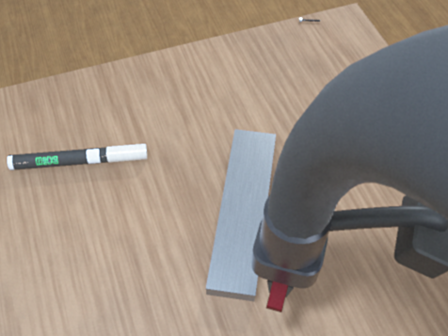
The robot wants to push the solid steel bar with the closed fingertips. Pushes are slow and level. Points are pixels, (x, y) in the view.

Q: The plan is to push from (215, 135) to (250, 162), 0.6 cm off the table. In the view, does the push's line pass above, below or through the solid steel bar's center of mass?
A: Above it

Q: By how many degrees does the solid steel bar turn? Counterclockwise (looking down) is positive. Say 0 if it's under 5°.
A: -16
